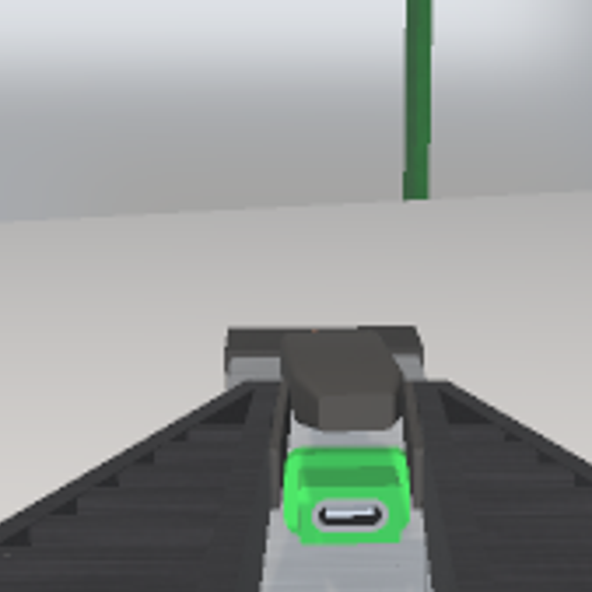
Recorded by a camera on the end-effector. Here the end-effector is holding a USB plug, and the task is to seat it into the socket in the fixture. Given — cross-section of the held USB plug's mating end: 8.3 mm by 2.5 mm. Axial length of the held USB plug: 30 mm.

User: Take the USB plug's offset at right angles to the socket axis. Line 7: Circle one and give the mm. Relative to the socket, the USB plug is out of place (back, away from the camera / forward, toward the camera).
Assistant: Forward, toward the camera, 28 mm

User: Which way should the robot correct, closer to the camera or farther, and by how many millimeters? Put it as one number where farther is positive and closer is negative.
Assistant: +28 mm

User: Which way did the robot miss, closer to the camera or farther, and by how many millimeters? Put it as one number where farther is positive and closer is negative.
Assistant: -28 mm

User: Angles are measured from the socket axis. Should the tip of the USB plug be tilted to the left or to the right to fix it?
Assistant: The tip should be tilted to the right.

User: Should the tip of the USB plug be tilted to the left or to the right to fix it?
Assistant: The tip should be tilted to the right.
